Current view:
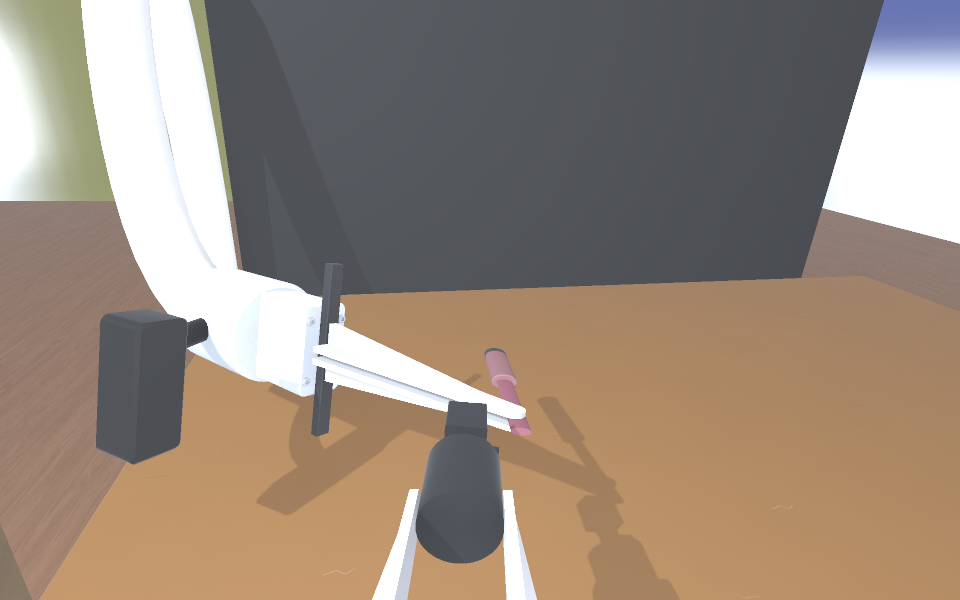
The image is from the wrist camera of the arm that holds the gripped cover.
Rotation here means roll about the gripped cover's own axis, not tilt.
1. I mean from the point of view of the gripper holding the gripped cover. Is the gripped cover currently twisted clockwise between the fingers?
Yes

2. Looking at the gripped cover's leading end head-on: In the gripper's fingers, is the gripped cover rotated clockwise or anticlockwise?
Anticlockwise

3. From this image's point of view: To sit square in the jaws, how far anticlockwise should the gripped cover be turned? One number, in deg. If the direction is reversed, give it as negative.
4.2

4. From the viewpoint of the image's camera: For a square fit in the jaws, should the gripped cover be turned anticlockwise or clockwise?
Anticlockwise
